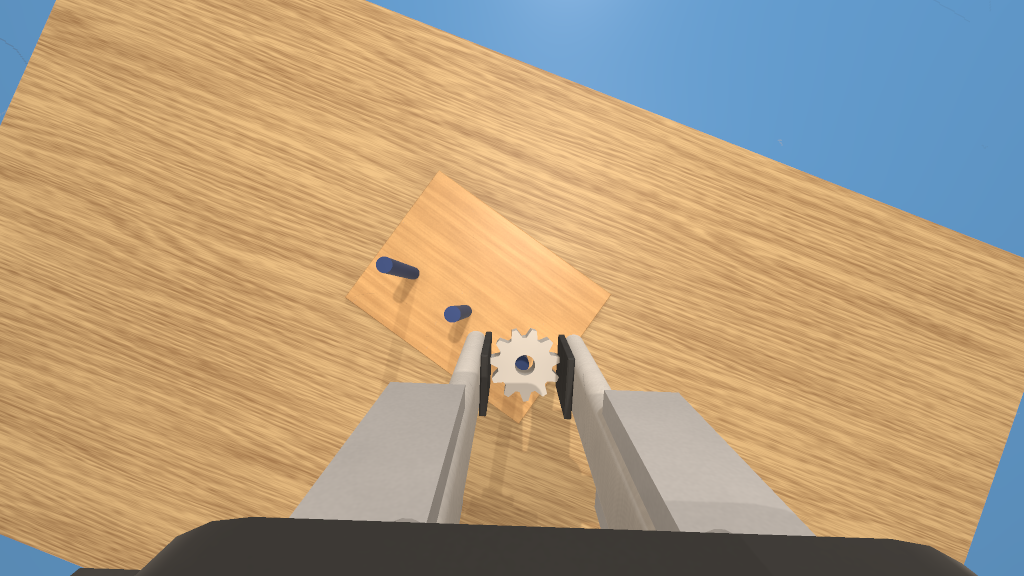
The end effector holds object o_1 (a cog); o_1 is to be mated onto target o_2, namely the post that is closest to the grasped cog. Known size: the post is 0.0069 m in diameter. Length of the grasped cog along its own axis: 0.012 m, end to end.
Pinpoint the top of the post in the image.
(520, 364)
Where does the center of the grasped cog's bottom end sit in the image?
(523, 360)
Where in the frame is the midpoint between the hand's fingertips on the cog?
(524, 358)
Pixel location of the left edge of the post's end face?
(512, 364)
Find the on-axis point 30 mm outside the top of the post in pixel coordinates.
(523, 377)
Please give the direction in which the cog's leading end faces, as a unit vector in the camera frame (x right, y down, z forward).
[-0.01, 0.03, 1.00]
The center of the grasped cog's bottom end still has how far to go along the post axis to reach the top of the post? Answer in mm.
Can't tell exactly when looking along the axis: about 0 to 14 mm. A side view would help.
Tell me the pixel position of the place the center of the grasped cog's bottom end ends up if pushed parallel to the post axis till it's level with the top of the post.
(523, 359)
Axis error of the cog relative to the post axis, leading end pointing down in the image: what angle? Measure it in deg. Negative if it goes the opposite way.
0
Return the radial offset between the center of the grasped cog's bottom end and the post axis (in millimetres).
2 mm
